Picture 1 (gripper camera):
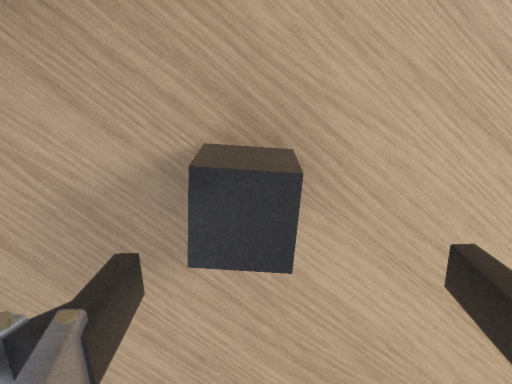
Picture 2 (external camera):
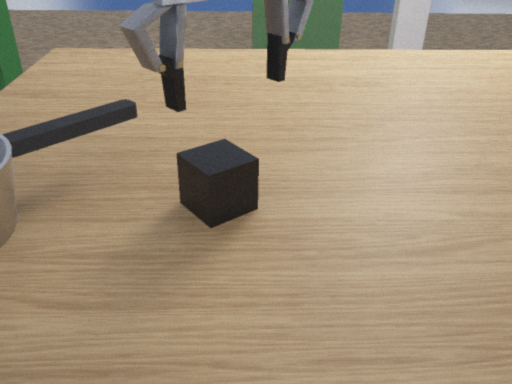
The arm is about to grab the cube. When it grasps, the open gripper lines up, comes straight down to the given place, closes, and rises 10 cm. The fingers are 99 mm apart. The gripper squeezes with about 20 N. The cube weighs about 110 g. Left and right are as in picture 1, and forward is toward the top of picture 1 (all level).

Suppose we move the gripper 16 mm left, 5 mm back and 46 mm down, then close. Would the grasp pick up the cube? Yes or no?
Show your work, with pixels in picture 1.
Open fingertips: [137, 229] and [359, 223]
Their height above the table: 55 mm
Way in: clear.
Between the pads: nothing. They close 4 mm short of it.
Answer: No

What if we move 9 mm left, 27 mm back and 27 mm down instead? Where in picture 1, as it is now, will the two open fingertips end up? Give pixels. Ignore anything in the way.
[145, 296] and [382, 290]
